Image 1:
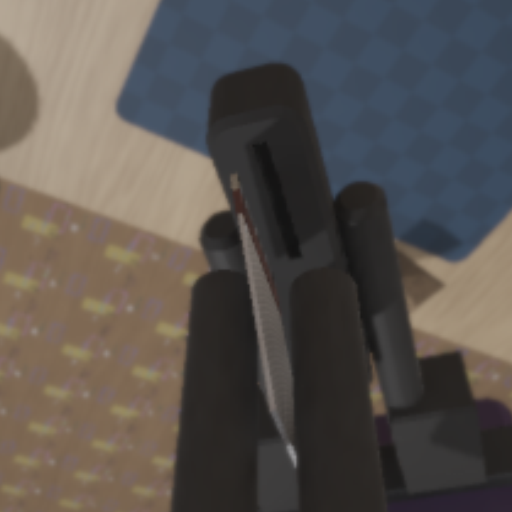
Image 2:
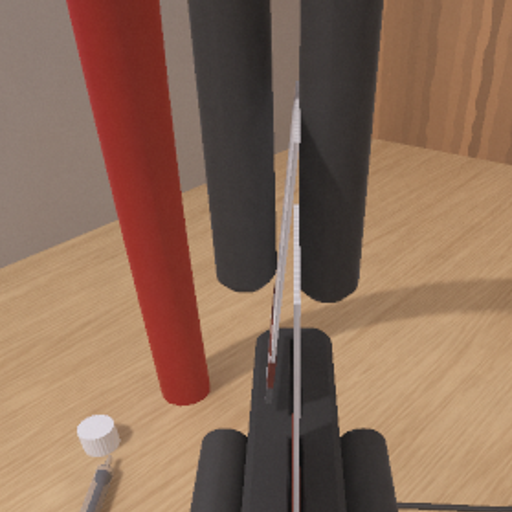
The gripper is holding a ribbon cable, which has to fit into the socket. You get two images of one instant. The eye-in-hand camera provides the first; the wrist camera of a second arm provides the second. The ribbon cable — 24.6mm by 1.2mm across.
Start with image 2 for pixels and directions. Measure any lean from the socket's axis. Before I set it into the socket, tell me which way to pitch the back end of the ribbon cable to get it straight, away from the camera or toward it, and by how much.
Away from the camera by 4.1°

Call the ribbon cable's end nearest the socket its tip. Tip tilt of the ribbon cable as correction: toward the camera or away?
As correction, the tip should be tilted 4.1° toward the camera.

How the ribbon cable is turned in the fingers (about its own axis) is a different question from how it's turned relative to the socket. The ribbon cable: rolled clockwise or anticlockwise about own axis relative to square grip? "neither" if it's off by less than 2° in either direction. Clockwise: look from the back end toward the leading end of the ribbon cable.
Anticlockwise

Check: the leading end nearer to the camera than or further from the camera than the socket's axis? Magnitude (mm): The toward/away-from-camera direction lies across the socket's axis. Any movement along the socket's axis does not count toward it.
0.8 mm nearer

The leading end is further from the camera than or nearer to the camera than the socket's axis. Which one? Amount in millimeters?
0.8 mm nearer

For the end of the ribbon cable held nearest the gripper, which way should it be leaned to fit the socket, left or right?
left

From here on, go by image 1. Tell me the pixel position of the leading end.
x=253, y=227

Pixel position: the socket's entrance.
x=278, y=205

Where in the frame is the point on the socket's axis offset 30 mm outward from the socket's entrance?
x=283, y=332

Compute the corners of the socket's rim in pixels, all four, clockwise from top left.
x=252, y=145, x=266, y=142, x=302, y=257, x=289, y=259

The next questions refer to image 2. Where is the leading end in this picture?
x=270, y=361

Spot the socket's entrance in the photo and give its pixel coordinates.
x=295, y=372

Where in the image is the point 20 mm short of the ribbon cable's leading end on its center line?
x=280, y=272

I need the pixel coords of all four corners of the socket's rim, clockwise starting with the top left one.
x=289, y=337, x=300, y=337, x=301, y=414, x=289, y=414

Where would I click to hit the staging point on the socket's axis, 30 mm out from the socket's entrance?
x=295, y=229

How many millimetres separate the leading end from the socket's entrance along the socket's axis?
3.6 mm

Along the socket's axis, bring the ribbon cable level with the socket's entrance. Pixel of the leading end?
x=271, y=375

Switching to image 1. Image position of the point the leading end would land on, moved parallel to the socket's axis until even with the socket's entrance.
x=253, y=214
